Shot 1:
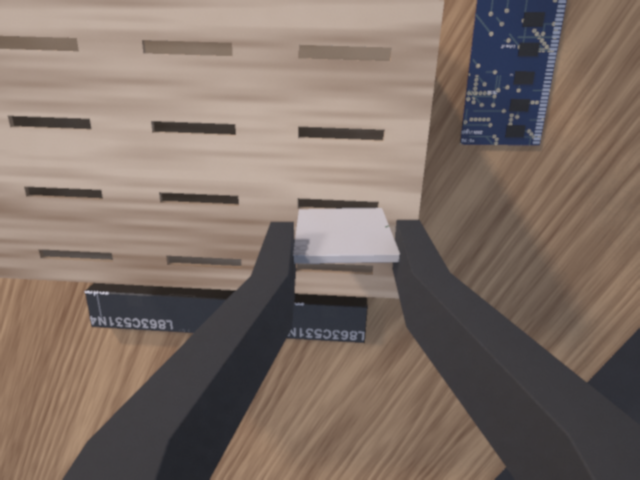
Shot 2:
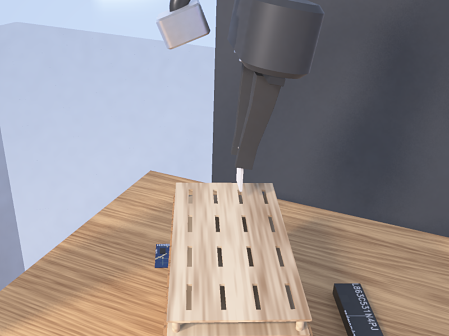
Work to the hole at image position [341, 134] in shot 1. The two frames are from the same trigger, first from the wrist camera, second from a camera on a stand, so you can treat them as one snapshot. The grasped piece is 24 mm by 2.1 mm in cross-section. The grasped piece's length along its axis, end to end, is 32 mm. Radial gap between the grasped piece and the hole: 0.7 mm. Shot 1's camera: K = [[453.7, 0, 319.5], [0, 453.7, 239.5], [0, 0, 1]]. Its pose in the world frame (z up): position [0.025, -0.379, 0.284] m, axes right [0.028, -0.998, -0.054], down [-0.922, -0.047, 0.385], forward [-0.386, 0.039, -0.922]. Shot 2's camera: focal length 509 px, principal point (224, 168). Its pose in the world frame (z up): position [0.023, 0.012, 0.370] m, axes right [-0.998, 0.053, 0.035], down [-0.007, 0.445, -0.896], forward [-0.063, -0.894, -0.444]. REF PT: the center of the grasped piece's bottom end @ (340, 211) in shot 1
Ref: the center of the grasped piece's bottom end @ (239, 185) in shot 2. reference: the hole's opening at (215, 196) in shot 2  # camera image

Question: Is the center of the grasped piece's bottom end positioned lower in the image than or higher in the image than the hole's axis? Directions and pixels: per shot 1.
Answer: lower
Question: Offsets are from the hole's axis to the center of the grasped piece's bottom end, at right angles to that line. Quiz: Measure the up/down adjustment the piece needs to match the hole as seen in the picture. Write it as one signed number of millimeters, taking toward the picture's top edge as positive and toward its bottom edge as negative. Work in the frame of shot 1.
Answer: +20.6 mm
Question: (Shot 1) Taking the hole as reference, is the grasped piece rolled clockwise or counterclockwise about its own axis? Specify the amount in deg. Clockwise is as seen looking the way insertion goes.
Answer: 2° counterclockwise
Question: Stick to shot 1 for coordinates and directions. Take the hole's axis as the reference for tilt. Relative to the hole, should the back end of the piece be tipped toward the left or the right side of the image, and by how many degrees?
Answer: Toward the left side, 3 degrees
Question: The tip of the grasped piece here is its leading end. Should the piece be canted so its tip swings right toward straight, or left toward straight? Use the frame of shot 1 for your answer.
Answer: Right
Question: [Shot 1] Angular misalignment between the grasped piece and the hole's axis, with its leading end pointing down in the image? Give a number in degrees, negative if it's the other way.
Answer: 0
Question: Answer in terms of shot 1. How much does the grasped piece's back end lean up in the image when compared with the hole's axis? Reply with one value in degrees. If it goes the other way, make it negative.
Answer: 0
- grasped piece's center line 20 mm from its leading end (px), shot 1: (343, 238)
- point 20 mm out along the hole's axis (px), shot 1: (340, 147)
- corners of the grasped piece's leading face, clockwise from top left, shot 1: (299, 209), (381, 207), (381, 214), (299, 215)
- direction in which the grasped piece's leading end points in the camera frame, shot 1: [0.00, -0.39, 0.92]
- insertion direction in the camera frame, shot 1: [0.05, -0.38, 0.92]
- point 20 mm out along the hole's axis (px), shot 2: (216, 176)
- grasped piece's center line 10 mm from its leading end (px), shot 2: (239, 175)
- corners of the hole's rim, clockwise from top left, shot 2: (212, 189), (216, 189), (218, 203), (213, 203)
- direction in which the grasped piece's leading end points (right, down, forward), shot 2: [-0.03, 0.92, 0.39]
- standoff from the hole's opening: 10.3 mm
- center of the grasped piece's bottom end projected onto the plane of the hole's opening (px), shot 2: (238, 195)
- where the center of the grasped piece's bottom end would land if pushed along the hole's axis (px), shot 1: (340, 201)
